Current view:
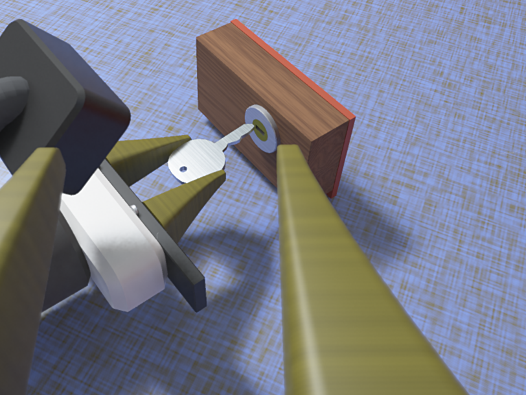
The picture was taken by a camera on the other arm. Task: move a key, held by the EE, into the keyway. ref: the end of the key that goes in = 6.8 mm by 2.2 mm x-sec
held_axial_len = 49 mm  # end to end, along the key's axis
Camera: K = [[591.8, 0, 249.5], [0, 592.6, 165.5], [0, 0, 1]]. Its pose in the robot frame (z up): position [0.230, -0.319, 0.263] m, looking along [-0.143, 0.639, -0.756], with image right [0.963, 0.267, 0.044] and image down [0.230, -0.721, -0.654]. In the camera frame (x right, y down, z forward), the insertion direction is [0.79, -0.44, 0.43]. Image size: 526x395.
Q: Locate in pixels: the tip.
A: (253, 126)
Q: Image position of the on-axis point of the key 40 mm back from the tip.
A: (189, 167)
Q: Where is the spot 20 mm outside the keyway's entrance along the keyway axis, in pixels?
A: (229, 146)
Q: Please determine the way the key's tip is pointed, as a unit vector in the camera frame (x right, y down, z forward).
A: [0.77, -0.52, 0.36]
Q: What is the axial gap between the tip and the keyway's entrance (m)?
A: 0.0047 m
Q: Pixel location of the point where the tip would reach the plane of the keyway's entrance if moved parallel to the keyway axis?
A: (260, 122)
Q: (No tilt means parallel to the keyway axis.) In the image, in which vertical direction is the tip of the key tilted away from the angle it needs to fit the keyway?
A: Up
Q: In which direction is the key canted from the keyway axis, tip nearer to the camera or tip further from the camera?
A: Nearer
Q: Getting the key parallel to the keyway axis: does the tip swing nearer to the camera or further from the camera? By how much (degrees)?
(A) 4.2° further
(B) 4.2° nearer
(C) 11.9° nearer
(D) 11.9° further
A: A
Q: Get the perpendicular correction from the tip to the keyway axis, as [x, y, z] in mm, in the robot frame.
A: [0.2, -0.1, -5.5]
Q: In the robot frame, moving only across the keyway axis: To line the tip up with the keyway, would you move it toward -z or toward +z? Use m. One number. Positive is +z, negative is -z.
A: -0.0055
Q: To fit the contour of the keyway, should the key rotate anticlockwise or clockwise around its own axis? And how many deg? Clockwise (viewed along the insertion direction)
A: Unclear from this view: somewhere between 30.0° clockwise and 5.0° anticlockwise. I'd look again from closer, or from another side.
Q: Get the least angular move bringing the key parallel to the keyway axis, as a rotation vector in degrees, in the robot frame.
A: [-5, 4, -1]
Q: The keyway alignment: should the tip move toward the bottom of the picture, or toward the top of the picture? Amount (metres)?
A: Down, 0.0035 m
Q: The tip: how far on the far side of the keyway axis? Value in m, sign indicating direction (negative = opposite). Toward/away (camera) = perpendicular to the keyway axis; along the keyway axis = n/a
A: -0.0043
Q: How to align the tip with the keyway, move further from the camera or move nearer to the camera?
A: Further
